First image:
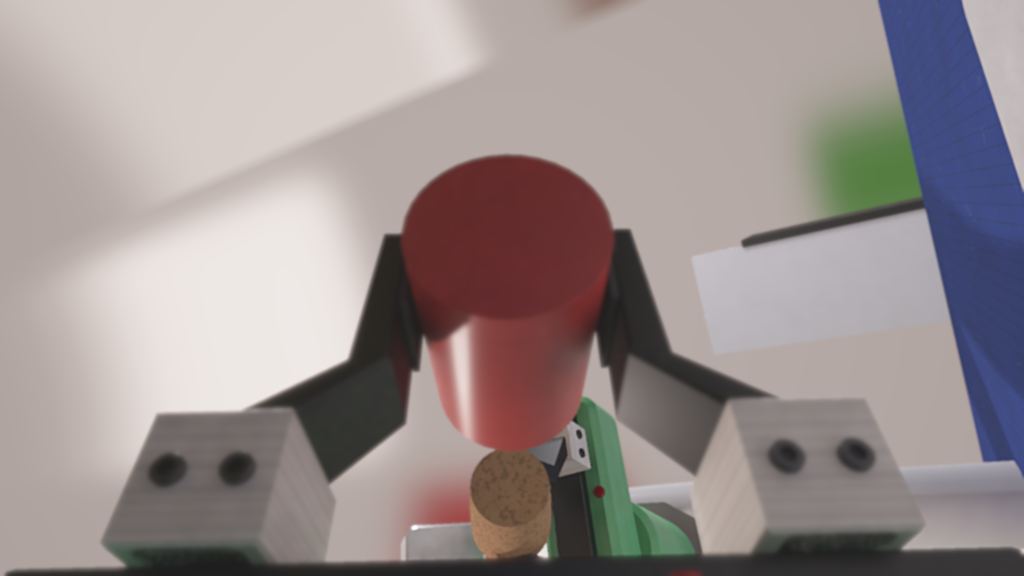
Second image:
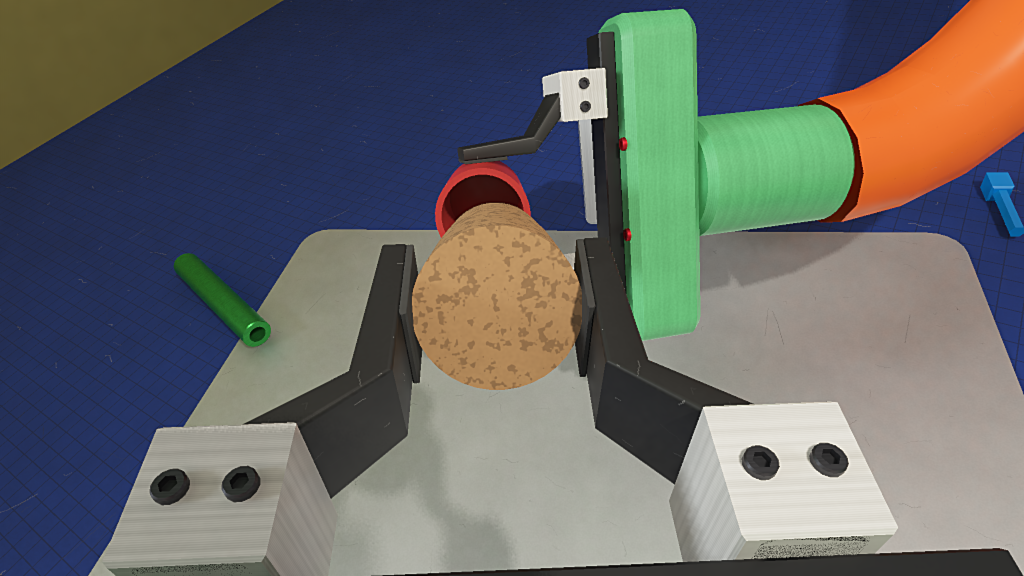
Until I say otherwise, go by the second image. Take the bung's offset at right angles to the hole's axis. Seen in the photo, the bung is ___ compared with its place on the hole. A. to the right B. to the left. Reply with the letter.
A

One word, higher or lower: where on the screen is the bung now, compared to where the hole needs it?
higher

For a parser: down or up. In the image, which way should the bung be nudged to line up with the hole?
down
